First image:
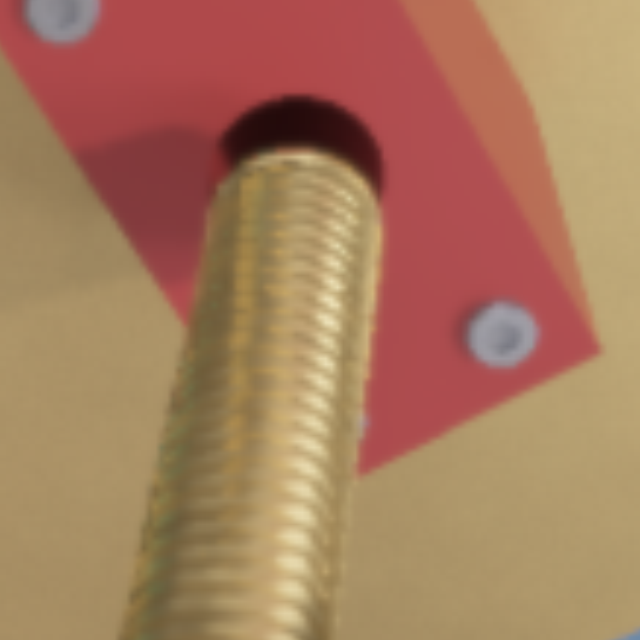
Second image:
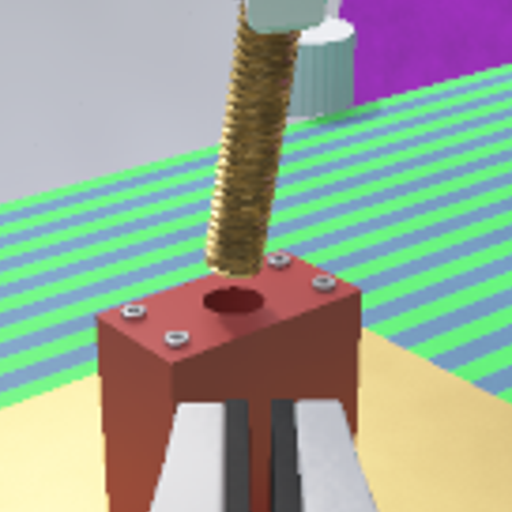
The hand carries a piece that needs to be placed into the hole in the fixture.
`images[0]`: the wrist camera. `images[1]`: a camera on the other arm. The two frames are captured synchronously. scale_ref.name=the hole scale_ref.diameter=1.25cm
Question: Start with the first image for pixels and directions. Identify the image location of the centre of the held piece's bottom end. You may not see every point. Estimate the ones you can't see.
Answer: [296, 223]

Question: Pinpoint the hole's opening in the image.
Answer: [295, 179]

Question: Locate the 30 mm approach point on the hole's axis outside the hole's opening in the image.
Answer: [306, 374]

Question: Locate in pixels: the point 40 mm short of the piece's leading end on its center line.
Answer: [234, 600]

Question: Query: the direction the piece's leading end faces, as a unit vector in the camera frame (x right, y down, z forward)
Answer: [0.14, -0.62, 0.77]

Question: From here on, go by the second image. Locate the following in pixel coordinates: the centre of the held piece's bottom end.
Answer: [232, 265]

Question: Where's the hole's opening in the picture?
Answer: [233, 300]

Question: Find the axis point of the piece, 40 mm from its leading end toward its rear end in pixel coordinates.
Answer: [262, 74]

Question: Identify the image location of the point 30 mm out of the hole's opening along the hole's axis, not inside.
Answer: [232, 158]

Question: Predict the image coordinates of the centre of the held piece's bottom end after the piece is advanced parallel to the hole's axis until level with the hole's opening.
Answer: [233, 300]

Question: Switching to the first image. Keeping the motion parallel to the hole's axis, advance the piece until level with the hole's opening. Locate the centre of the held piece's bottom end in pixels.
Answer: [294, 178]

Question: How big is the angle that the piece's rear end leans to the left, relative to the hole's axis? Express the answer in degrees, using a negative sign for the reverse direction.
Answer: 6

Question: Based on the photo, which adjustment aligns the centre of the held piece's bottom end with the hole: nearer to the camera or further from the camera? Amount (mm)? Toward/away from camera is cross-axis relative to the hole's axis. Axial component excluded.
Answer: Further, 0.1 mm

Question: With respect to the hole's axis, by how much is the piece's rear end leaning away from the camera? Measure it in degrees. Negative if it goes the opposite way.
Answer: 7
